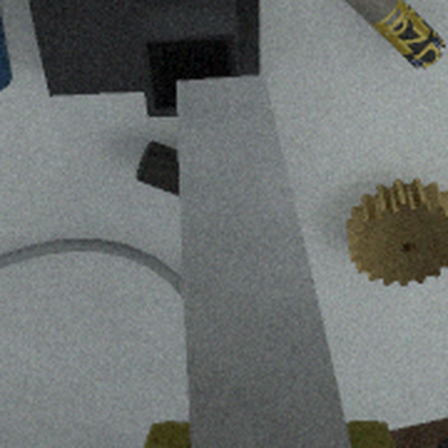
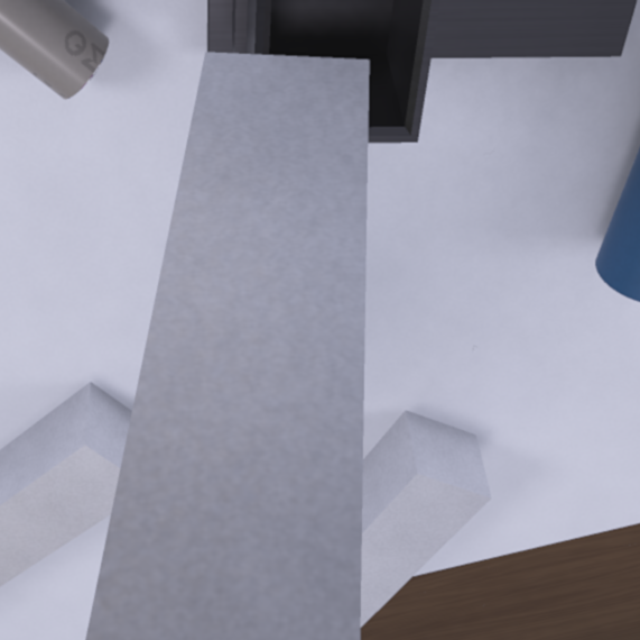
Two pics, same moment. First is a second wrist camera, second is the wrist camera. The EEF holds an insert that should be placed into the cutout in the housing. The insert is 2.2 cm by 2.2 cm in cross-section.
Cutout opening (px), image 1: [189, 77]
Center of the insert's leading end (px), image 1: [222, 114]
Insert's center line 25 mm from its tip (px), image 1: [229, 171]
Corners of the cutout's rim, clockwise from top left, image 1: [146, 44], [226, 42], [229, 109], [154, 110]
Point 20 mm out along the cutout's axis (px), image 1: [182, 116]
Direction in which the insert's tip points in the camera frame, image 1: [-0.11, -0.69, 0.72]
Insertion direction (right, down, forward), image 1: [0.01, -0.72, 0.69]
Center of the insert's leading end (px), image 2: [282, 127]
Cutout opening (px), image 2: [341, 65]
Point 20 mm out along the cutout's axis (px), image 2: [355, 136]
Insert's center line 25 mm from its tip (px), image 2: [270, 237]
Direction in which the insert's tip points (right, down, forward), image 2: [0.12, -0.74, 0.66]
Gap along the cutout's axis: 18.4 mm
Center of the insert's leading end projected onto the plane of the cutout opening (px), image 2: [275, 63]
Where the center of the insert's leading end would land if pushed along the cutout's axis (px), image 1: [224, 78]
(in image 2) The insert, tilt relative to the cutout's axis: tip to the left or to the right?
Right
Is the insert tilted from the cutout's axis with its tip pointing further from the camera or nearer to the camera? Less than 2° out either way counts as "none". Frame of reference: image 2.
none
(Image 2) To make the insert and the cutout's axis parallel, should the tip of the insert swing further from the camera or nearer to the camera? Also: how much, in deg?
Further, 1°
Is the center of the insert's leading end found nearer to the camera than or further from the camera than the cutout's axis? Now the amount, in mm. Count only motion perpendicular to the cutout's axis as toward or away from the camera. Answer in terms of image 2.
Nearer, 2.6 mm
